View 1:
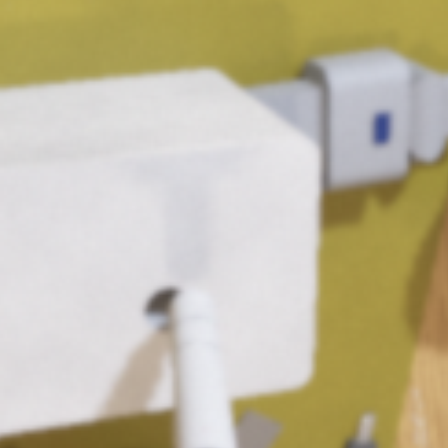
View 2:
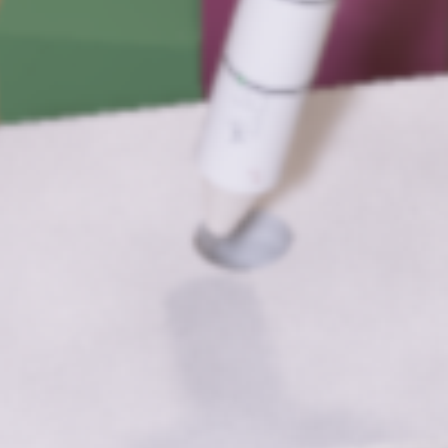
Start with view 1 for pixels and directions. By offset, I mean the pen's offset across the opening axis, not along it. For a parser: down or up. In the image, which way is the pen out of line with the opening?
up
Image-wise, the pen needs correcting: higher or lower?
Lower
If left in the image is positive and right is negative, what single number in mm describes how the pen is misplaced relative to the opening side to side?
-4 mm
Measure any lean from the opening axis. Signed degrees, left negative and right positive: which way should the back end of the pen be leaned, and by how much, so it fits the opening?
+15°
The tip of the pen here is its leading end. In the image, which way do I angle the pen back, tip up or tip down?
Tip up
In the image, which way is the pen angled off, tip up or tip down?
Tip down
